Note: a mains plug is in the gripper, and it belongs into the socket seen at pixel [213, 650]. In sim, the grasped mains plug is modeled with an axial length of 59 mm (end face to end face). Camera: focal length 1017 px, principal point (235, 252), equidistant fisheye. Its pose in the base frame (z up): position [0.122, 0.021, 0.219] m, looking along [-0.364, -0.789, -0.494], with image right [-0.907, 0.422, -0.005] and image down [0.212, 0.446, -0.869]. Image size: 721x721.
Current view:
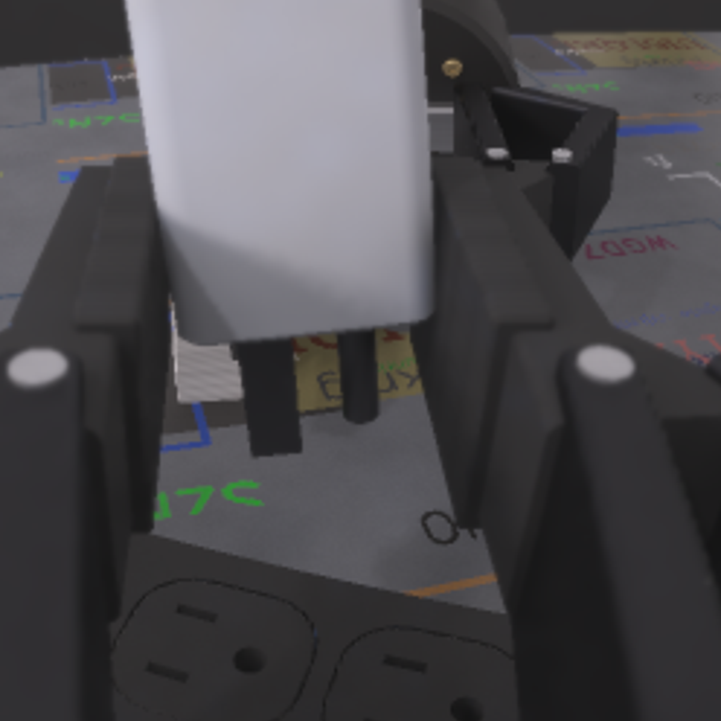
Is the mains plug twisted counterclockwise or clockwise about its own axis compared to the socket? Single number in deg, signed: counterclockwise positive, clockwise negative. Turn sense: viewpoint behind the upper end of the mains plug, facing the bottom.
19
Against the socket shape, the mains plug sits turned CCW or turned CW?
CCW
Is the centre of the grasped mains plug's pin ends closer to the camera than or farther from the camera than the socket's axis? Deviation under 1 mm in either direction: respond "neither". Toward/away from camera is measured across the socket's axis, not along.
Farther
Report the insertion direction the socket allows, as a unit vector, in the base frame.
[0.00, 0.00, -1.00]
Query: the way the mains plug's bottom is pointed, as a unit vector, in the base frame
[-0.06, 0.14, -0.99]
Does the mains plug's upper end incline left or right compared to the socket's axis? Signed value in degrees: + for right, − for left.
-7
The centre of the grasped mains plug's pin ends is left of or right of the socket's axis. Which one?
Right
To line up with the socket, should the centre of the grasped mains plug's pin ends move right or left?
Left
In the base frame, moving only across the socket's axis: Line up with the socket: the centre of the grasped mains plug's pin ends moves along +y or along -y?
-y
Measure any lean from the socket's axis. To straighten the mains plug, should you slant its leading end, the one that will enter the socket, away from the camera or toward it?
away
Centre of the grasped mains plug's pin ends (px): (315, 420)
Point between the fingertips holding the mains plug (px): (293, 251)
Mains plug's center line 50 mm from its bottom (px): (276, 31)
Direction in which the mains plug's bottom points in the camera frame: [0.12, 0.91, 0.40]
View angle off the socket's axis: 38°
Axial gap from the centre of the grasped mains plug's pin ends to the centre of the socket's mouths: 44.2 mm
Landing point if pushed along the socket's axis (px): (302, 638)
